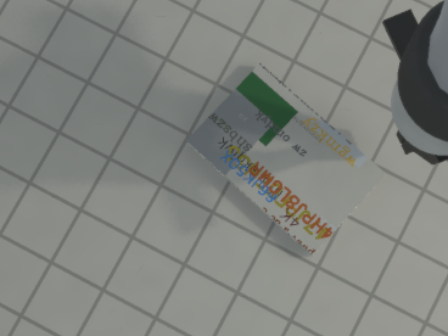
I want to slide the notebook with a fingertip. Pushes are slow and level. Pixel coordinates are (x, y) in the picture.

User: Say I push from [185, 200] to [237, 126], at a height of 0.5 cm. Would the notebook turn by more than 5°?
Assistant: Yes.
